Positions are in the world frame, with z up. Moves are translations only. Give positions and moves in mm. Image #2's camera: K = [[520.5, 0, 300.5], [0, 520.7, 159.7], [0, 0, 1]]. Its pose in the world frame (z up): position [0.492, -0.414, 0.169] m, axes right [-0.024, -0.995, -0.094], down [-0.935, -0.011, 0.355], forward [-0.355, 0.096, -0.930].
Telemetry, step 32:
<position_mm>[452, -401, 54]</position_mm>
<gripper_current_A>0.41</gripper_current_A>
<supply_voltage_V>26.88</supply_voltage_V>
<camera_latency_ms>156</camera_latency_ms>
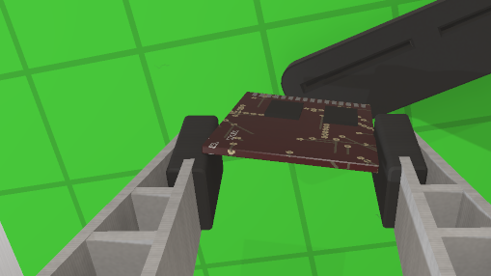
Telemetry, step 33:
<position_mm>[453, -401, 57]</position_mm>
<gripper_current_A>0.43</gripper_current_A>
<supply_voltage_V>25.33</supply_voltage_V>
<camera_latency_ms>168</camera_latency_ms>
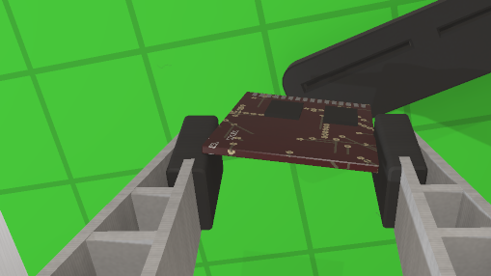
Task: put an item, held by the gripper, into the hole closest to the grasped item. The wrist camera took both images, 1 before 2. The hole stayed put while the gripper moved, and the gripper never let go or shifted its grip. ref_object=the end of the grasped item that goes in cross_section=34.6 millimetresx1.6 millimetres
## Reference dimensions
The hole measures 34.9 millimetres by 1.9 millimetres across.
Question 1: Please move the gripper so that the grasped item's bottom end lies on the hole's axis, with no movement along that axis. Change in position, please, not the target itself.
[6, -13, 0]

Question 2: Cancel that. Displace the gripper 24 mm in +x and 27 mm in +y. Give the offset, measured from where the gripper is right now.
[24, 27, 0]

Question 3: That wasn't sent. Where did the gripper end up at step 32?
[452, -401, 54]

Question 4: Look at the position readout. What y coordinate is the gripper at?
-401 mm
